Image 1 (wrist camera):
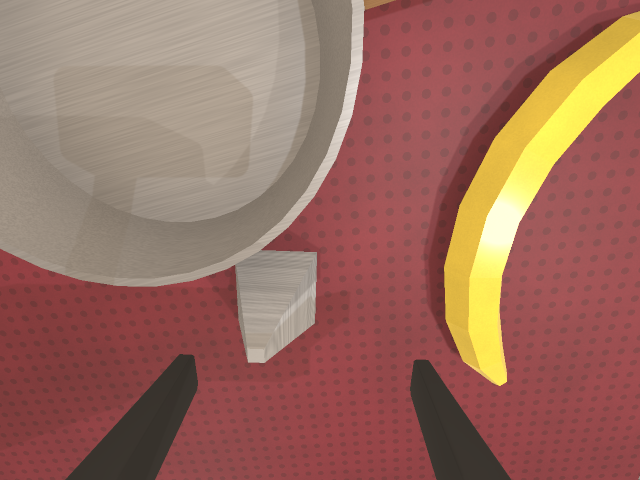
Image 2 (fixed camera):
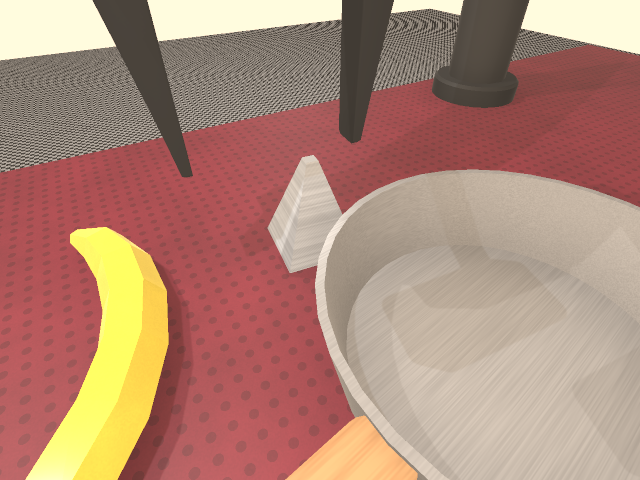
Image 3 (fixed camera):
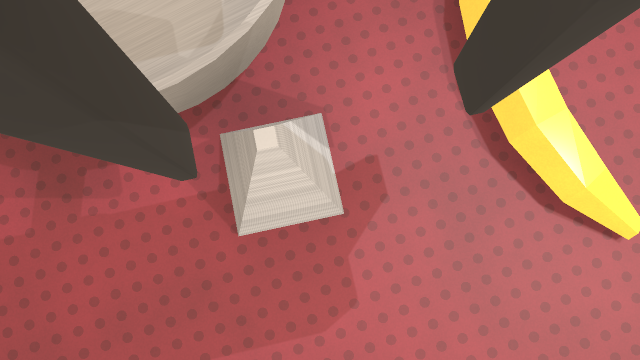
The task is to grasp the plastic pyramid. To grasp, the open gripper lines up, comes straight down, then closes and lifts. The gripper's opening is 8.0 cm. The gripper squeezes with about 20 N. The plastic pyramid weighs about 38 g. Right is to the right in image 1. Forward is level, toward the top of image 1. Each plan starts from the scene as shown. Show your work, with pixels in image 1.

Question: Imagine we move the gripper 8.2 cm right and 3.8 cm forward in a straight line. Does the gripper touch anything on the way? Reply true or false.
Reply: Path of the gripper's tip: (303, 372) to (552, 281)
Height above the table: 6.3 cm to 6.3 cm
Nothing is in the way.
Answer: false

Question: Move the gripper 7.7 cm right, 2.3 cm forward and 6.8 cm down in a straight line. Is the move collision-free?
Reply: Path of the gripper's tip: (303, 372) to (452, 249)
Height above the table: 6.3 cm to -0.5 cm
After 2.2 cm, a finger hits the plastic pyramid at (247, 348).
Answer: No

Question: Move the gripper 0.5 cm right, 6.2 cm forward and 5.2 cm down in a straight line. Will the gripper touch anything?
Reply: Path of the gripper's tip: (303, 372) to (319, 181)
Height above the table: 6.3 cm to 1.0 cm
After 3.0 cm, a finger hits the pan at (194, 276).
Answer: Yes
